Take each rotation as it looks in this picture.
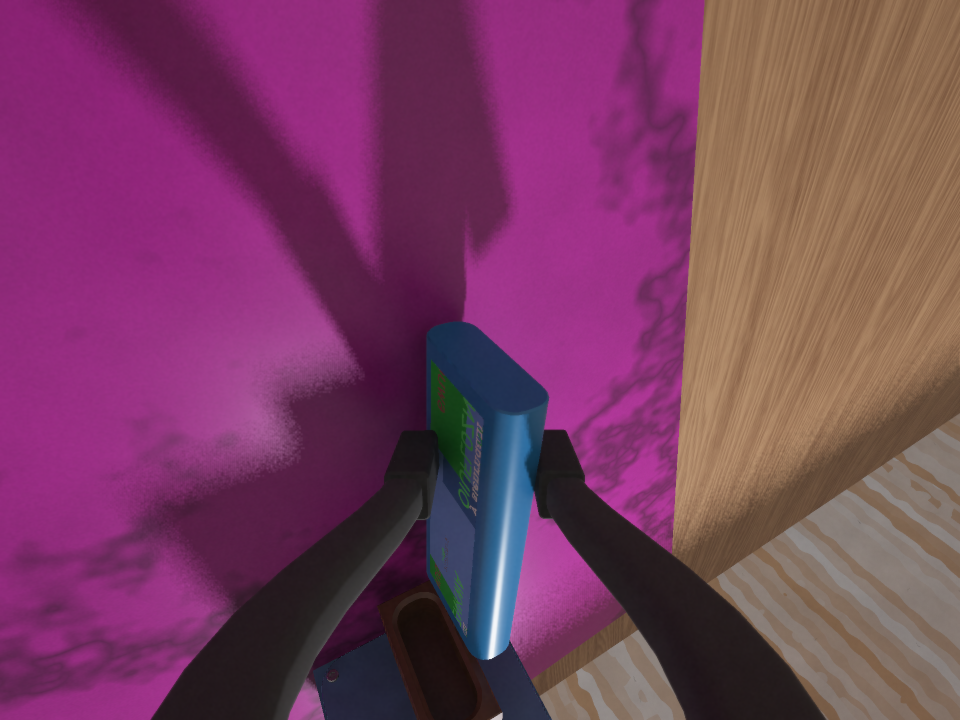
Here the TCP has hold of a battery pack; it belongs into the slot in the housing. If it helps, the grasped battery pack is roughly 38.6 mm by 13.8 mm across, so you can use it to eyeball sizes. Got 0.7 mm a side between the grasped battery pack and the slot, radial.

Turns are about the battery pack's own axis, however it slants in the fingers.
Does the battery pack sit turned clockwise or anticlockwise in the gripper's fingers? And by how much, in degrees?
Anticlockwise, 30°
